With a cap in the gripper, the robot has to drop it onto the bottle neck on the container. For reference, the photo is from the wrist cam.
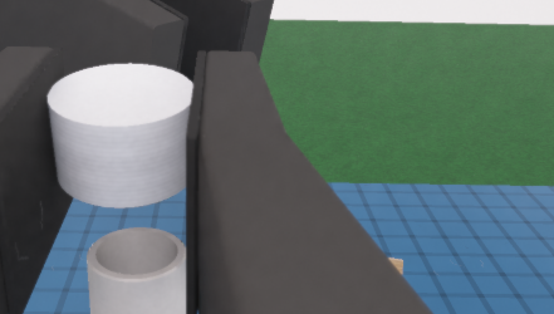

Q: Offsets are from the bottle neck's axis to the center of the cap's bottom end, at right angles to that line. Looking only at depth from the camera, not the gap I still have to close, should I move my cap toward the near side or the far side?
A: Toward the near side.
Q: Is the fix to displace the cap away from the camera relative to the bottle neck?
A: No
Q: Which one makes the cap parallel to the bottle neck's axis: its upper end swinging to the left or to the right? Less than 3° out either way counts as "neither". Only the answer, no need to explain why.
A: neither
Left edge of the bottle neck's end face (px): (86, 254)
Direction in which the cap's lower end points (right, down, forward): [-0.02, 0.87, 0.50]
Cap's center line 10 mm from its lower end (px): (123, 100)
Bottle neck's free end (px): (137, 251)
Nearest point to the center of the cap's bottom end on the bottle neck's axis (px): (134, 181)
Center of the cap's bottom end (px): (127, 170)
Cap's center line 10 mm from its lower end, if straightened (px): (124, 96)
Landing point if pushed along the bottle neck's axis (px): (130, 238)
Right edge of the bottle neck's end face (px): (186, 248)
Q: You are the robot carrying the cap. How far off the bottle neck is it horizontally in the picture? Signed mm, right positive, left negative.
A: -1 mm
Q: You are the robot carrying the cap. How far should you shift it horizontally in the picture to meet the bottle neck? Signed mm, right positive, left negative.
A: +1 mm
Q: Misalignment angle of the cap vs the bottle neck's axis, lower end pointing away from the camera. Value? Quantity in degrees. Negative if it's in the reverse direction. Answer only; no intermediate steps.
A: 7
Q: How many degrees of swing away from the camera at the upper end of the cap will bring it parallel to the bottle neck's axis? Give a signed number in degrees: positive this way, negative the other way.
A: 7
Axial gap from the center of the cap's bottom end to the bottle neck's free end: 10 mm
